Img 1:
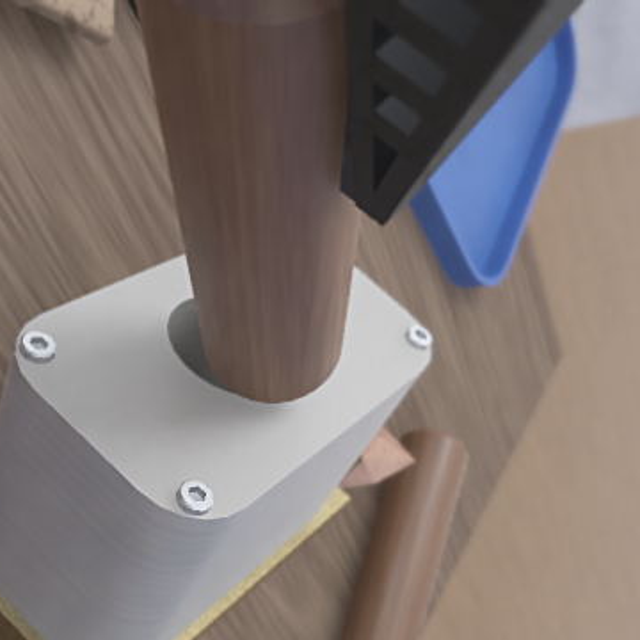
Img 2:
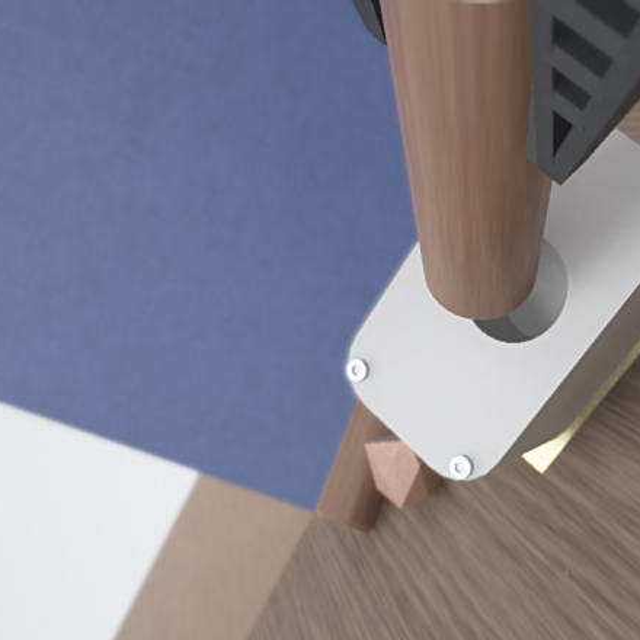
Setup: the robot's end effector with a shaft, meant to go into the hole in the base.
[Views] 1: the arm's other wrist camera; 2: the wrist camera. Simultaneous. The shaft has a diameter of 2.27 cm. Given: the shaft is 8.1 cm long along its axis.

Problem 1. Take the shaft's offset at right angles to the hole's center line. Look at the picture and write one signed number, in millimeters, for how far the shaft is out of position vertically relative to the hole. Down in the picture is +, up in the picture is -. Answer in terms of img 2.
-2.0 mm
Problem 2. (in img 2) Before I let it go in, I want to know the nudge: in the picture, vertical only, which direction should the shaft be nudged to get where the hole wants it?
Down
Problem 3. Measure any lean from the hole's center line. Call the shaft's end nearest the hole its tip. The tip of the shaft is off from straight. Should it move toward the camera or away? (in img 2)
toward
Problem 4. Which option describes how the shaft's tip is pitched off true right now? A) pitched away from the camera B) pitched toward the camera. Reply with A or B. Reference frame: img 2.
A
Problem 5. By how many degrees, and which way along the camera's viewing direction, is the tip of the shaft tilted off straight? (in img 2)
20° away from the camera
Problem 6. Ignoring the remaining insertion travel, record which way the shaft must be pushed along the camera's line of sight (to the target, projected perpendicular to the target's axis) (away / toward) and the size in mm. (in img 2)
Toward, 5.6 mm
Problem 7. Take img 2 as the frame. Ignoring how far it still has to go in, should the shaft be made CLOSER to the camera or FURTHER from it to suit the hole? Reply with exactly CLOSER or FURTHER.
CLOSER
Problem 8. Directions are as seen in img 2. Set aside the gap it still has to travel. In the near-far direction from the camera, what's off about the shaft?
It's too far from the camera.
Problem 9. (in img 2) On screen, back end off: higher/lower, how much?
Higher, 26°
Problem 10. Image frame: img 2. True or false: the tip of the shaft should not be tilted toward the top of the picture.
False
